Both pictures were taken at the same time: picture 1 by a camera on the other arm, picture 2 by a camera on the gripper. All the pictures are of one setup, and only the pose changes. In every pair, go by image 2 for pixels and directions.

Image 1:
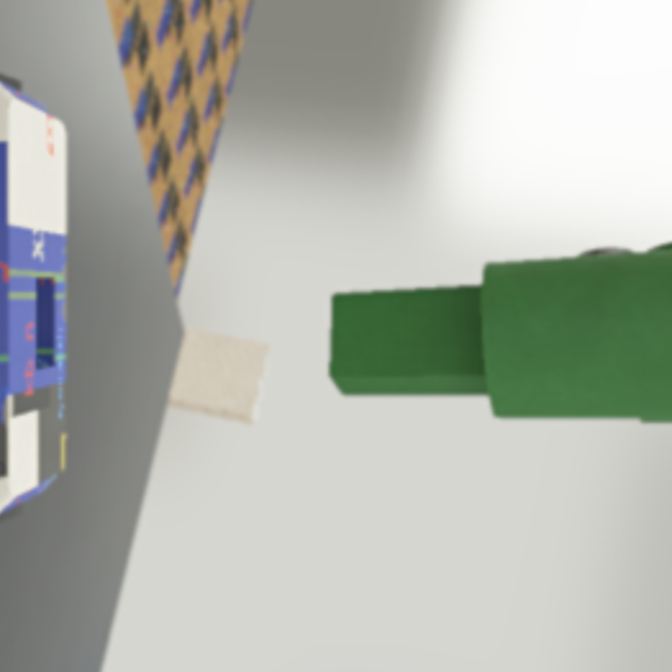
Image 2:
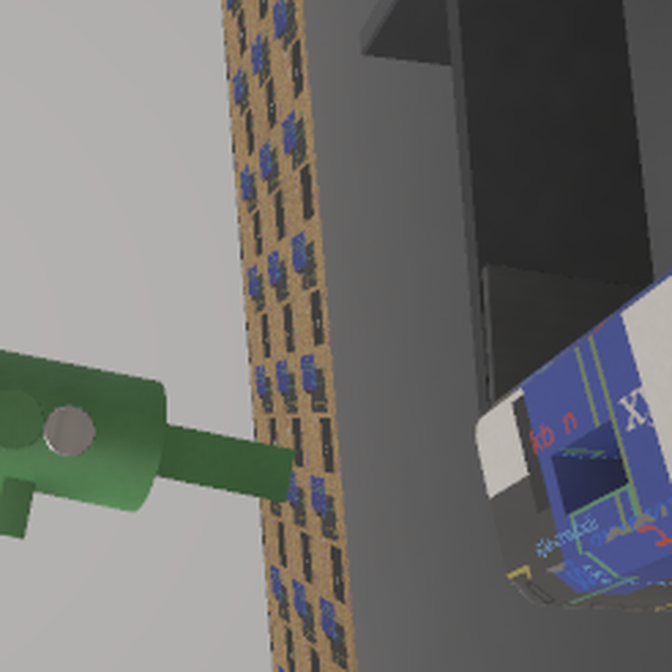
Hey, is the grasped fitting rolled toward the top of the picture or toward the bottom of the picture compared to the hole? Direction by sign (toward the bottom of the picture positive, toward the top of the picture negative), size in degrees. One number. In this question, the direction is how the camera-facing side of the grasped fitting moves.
24.1

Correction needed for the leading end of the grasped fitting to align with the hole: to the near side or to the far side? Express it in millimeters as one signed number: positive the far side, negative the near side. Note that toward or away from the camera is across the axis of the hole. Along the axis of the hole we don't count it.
-1

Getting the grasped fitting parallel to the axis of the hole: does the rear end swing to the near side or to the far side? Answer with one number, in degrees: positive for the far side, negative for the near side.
0.0
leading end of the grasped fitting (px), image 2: (275,473)
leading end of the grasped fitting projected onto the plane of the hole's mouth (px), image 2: (578,485)

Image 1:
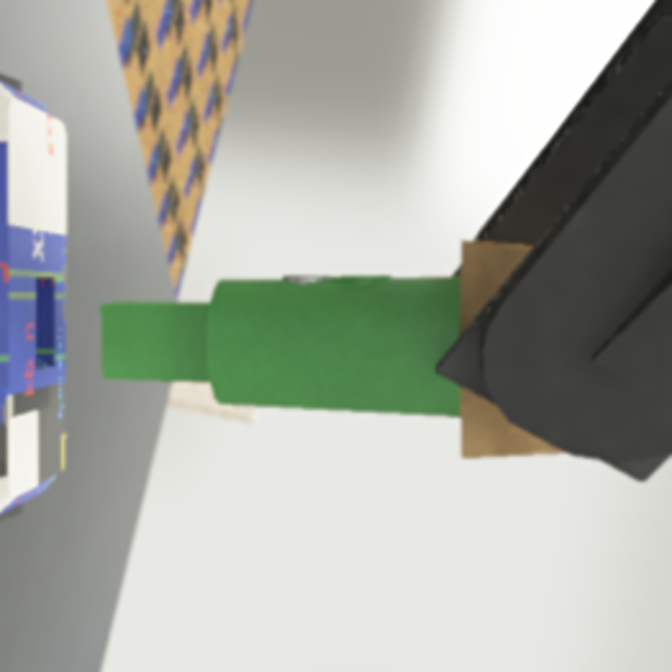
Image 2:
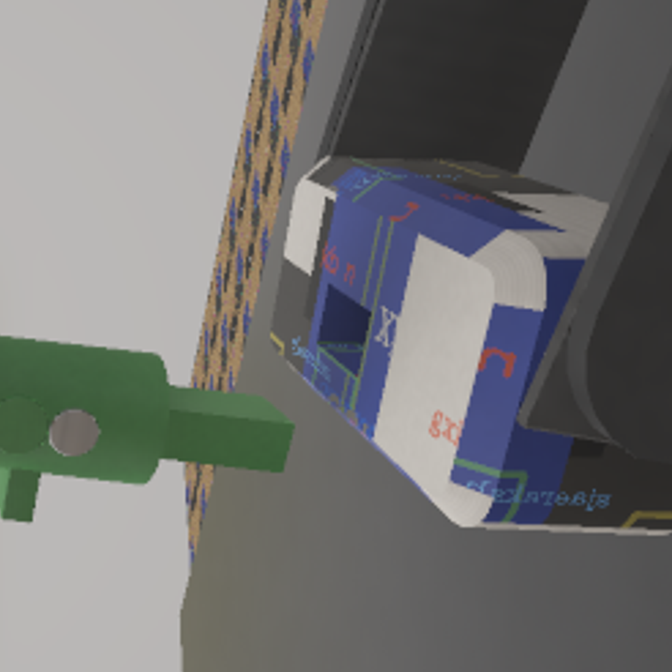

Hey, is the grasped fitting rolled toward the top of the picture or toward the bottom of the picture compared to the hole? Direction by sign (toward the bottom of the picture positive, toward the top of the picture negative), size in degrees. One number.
-3.6

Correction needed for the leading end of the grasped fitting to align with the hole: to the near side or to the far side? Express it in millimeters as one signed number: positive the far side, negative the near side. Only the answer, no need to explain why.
-6

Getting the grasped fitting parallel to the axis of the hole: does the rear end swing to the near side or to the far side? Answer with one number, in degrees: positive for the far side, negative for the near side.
1.7

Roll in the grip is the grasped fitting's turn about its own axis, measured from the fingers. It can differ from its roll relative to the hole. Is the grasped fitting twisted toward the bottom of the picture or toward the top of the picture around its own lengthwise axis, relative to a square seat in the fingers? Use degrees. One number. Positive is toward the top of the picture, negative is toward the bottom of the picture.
-18.1
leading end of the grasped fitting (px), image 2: (273,433)
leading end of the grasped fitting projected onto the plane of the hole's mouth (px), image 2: (311,435)

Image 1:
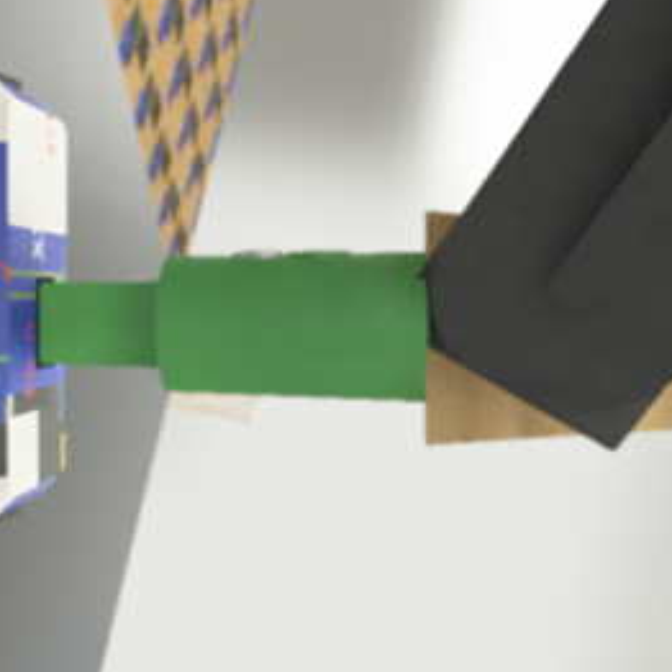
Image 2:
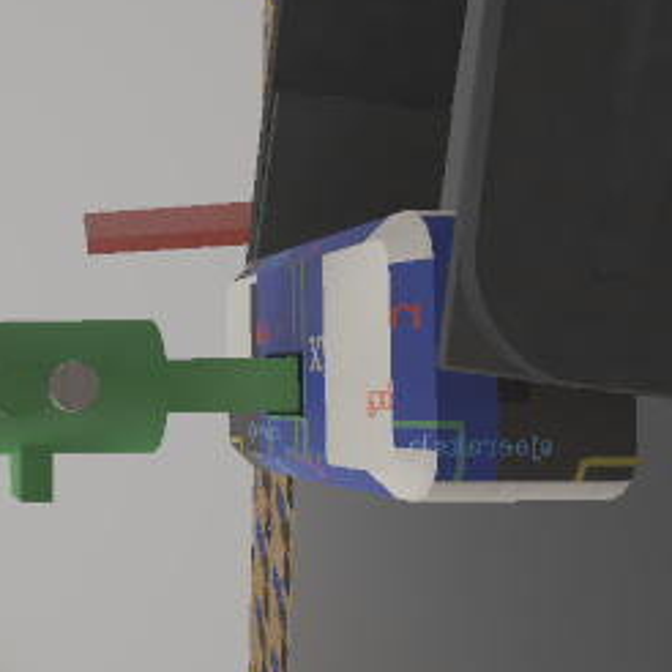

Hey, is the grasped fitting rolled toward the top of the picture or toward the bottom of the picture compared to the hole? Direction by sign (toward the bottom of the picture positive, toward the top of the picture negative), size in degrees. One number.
0.0

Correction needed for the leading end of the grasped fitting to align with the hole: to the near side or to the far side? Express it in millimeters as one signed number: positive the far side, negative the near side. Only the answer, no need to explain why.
0

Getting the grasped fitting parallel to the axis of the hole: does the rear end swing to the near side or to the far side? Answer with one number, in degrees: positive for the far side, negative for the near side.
0.0

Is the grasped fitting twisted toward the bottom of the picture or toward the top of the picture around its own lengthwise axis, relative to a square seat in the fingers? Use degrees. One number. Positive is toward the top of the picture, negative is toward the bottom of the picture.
0.0
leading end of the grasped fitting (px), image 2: (282,384)
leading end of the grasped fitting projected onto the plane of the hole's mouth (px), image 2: (283,384)

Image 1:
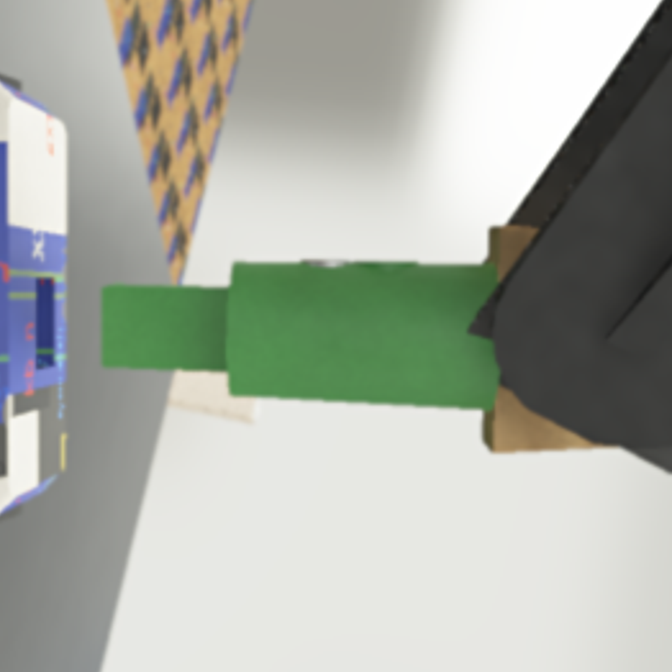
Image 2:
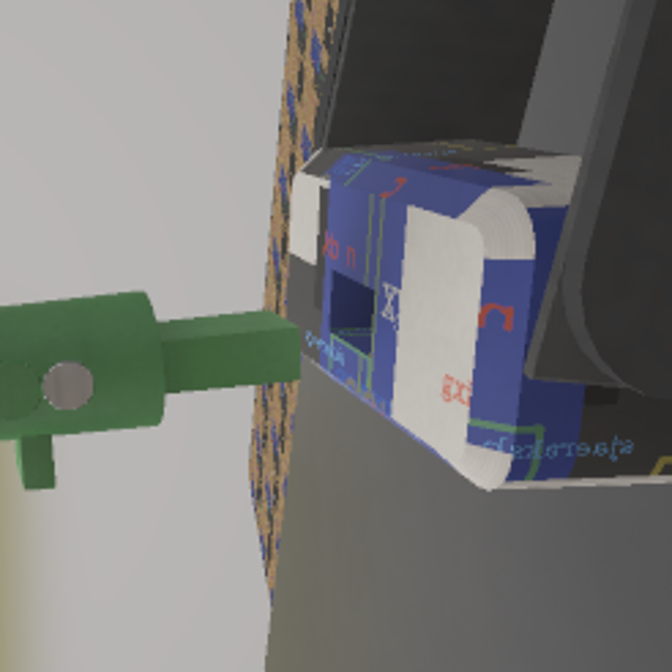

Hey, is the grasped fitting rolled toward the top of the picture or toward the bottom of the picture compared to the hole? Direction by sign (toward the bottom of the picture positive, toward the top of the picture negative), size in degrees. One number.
-2.7

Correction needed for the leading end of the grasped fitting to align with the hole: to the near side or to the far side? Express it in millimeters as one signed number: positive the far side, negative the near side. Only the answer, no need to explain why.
-1

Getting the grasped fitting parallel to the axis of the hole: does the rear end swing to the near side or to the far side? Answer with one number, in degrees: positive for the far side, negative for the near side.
-2.2

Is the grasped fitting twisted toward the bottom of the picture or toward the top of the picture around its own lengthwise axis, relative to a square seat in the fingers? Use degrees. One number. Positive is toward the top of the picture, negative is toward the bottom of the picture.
-15.0
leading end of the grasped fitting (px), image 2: (285,343)
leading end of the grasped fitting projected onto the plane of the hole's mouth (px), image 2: (347,340)

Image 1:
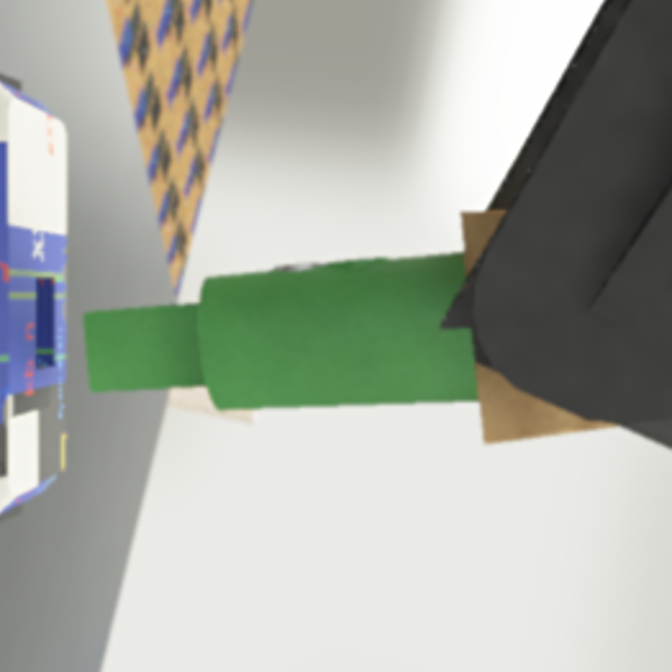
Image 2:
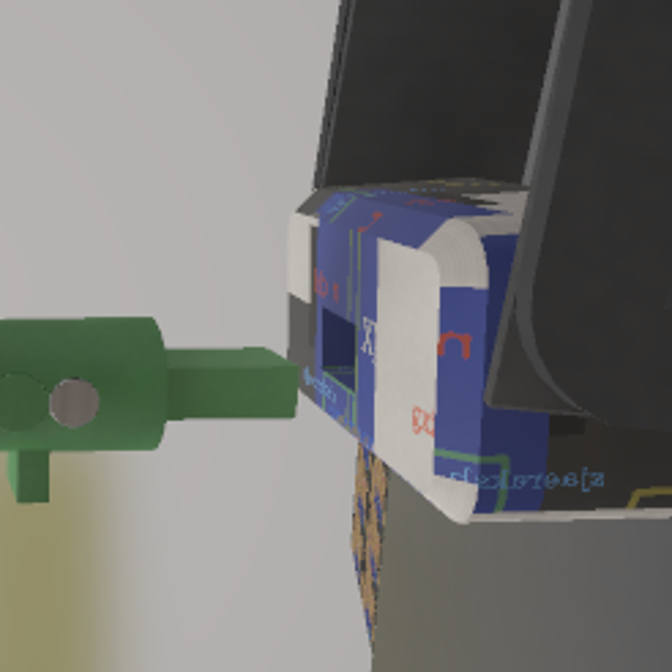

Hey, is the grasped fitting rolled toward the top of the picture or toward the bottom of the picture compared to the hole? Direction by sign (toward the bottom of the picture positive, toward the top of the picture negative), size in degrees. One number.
0.3

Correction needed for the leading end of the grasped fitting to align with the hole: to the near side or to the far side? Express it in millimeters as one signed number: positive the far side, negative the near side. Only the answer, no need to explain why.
-4

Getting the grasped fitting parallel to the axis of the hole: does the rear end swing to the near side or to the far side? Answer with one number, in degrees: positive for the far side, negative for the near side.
5.8

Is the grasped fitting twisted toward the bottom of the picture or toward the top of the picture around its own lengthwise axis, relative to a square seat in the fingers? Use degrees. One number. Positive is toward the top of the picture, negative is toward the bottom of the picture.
-14.4
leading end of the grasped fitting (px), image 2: (282,381)
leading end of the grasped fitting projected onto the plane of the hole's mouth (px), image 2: (327,379)

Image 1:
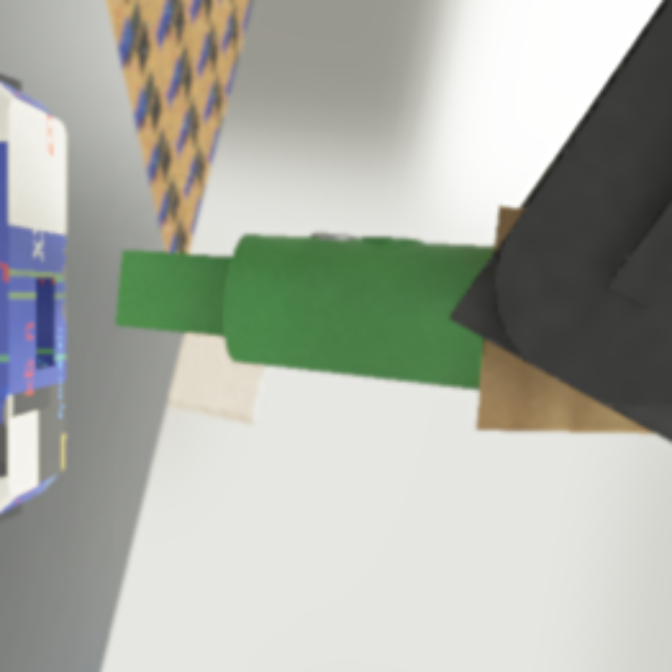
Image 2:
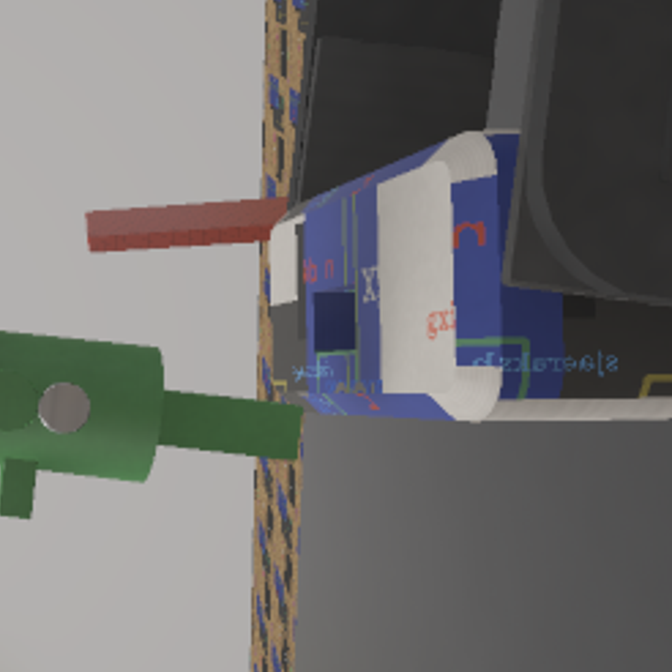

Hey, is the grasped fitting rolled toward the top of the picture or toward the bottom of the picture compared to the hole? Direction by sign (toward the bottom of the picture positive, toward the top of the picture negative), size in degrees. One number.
2.1

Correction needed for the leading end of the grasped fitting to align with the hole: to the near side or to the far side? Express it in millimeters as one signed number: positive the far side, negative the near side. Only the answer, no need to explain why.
4

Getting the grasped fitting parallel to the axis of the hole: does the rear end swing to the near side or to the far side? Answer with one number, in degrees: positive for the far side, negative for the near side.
-4.9

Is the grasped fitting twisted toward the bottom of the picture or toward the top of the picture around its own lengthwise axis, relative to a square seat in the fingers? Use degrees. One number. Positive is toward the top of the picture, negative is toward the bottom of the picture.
-1.8
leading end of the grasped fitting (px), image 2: (287,430)
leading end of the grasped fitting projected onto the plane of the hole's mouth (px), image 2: (352,429)
